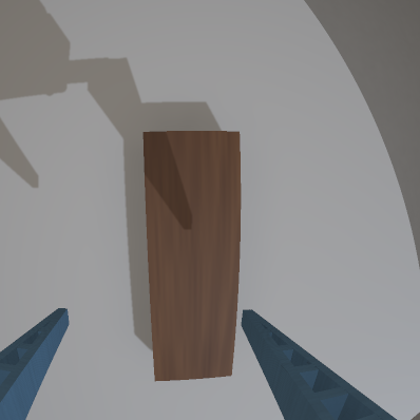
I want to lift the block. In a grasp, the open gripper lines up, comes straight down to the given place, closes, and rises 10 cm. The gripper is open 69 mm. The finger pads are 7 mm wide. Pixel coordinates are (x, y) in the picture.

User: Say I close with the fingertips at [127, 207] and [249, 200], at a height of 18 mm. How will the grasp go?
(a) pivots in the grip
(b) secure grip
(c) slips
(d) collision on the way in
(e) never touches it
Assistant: b
